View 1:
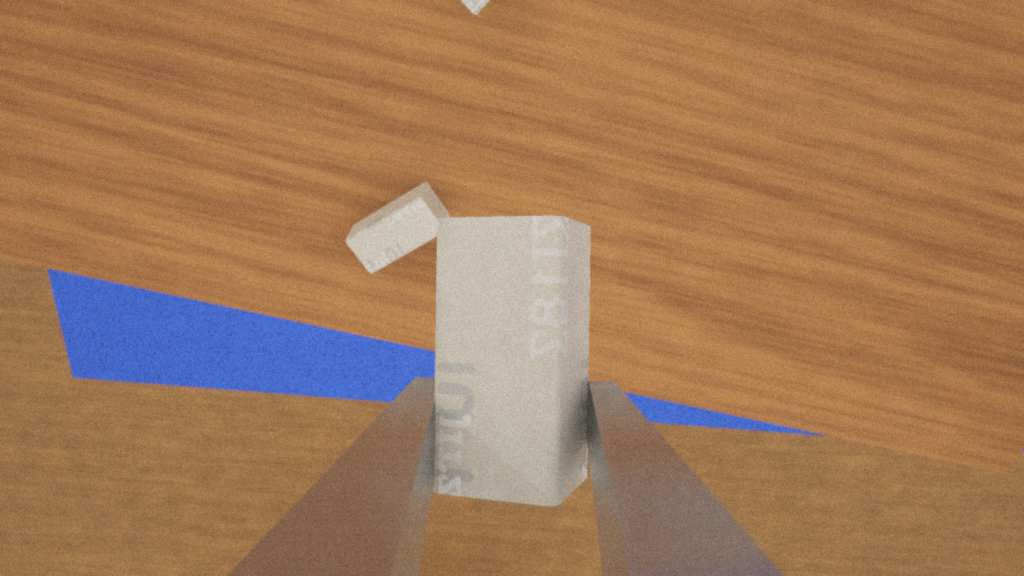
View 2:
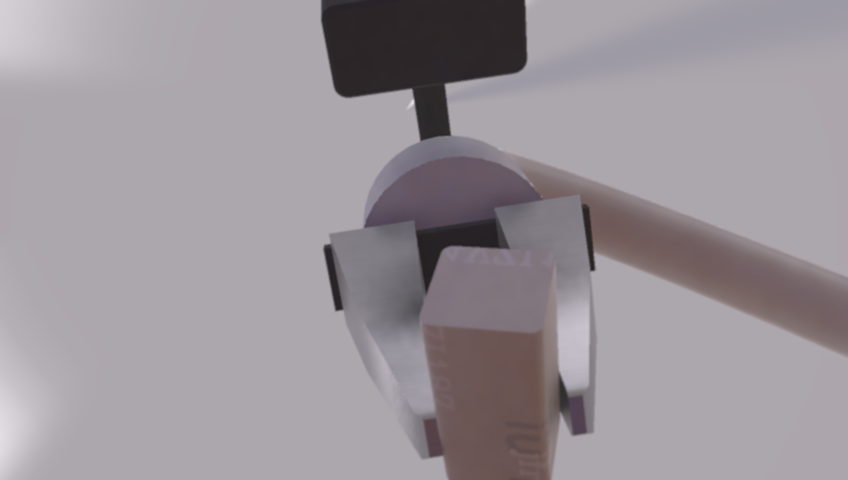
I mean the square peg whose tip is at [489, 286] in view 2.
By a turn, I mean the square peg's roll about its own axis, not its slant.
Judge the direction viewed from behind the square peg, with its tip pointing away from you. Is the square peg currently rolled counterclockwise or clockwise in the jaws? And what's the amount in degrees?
Counterclockwise, 19°

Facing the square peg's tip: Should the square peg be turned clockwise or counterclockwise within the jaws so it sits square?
Counterclockwise
